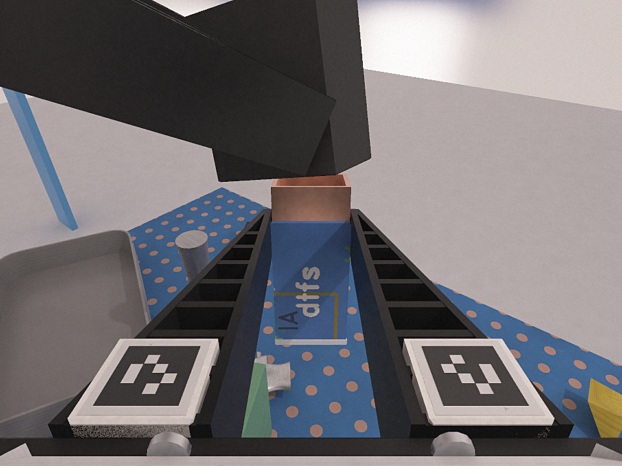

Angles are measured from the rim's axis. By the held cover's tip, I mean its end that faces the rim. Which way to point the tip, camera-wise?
Away from the camera.

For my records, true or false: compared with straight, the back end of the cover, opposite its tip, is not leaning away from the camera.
False

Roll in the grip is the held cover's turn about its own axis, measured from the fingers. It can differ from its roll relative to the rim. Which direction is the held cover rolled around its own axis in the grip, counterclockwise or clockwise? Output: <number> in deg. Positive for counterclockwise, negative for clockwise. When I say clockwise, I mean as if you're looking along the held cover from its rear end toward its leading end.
-27

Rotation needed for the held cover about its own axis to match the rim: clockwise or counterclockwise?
Counterclockwise

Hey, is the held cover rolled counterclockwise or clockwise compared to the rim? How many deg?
Clockwise, 27 degrees

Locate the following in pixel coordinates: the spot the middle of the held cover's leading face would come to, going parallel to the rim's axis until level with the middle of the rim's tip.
(297, 223)

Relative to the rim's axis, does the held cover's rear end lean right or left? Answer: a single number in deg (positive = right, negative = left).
-8

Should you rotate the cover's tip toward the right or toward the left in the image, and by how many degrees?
Toward the left, 8°

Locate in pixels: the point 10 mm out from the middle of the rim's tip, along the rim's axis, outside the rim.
(310, 150)

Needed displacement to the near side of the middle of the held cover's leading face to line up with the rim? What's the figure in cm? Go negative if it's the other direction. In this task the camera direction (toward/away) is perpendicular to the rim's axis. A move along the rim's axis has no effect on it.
-4.1

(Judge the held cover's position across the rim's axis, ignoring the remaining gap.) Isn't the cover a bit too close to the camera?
Yes

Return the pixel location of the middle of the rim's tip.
(310, 179)

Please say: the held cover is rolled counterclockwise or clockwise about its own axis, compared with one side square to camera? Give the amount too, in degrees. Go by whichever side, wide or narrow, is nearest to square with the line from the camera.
Clockwise, 31 degrees

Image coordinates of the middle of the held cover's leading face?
(296, 170)

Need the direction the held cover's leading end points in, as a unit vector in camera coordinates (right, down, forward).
[0.14, 0.95, 0.28]

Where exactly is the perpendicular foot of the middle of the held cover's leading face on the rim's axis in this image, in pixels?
(310, 140)

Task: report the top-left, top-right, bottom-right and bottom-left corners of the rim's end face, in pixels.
(275, 173), (346, 173), (351, 187), (270, 187)
